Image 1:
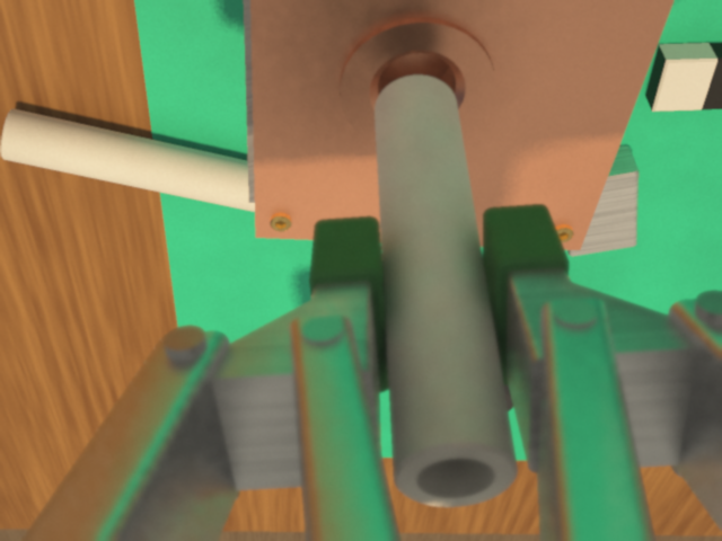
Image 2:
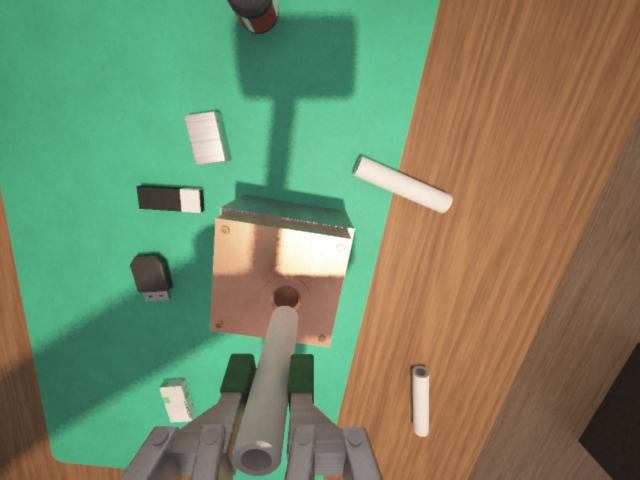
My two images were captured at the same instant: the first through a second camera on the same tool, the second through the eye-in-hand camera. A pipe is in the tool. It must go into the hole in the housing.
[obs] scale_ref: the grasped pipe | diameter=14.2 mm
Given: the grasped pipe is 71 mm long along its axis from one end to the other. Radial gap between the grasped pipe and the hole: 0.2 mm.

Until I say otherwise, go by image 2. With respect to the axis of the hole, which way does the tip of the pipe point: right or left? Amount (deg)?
0°
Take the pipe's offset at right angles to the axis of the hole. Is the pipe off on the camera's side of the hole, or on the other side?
the other side
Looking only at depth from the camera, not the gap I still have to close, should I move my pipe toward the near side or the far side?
Toward the near side.
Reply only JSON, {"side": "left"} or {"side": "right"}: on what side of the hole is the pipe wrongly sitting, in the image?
{"side": "right"}
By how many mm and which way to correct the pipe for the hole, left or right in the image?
2 mm left
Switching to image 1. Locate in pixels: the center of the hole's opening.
(417,92)
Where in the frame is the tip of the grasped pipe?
(415,110)
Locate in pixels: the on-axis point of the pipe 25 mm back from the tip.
(426,208)
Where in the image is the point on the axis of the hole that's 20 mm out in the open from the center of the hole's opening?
(425,161)
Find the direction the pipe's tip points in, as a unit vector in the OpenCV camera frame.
[-0.02, -0.73, 0.69]
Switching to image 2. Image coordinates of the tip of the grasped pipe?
(285,317)
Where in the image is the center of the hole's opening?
(285,299)
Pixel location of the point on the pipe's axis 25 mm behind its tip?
(278,349)
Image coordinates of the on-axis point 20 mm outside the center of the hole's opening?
(281,320)
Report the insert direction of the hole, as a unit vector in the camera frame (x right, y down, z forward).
[0.00, -0.31, 0.95]
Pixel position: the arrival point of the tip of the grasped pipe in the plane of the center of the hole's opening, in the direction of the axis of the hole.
(287,306)
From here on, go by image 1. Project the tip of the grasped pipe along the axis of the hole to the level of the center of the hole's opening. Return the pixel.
(411,73)
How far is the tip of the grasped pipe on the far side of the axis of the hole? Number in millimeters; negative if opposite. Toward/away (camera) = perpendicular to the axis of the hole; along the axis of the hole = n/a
-4
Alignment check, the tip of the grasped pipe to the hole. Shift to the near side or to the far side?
Far side
